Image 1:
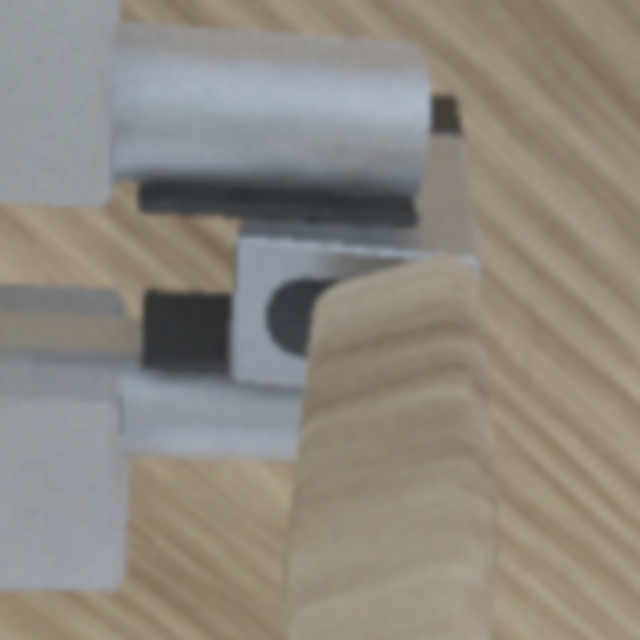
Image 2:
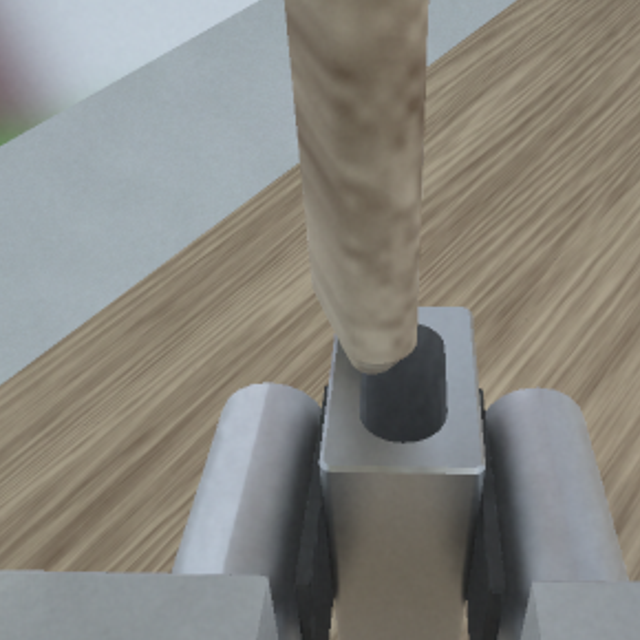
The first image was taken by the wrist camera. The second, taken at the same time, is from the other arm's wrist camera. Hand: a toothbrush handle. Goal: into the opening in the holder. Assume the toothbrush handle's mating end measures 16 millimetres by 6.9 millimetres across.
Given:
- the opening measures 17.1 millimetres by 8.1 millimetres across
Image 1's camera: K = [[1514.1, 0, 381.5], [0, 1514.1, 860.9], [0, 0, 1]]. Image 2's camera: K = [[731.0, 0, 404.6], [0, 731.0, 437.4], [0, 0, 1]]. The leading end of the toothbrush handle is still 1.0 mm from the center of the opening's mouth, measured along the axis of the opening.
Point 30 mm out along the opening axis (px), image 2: (410, 35)
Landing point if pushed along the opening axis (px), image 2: (363, 350)

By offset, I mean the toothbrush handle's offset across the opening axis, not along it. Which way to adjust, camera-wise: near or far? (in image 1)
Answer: Far.

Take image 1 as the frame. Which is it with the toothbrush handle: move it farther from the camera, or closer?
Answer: Move it farther from the camera, 3.7 mm.
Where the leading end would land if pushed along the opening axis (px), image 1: (396, 285)
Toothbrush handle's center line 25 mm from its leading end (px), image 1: (394, 408)
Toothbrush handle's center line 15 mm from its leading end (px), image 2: (358, 202)
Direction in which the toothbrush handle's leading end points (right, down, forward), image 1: [0.02, -0.67, 0.74]
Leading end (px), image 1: (397, 289)
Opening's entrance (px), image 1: (352, 322)
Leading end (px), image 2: (363, 341)
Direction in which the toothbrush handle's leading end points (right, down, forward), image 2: [-0.01, 0.67, 0.74]

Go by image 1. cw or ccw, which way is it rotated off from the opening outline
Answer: ccw

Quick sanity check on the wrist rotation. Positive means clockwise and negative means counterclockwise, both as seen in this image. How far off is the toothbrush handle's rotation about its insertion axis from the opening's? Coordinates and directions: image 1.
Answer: -22°
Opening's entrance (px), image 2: (403, 377)
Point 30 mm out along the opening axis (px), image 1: (347, 472)
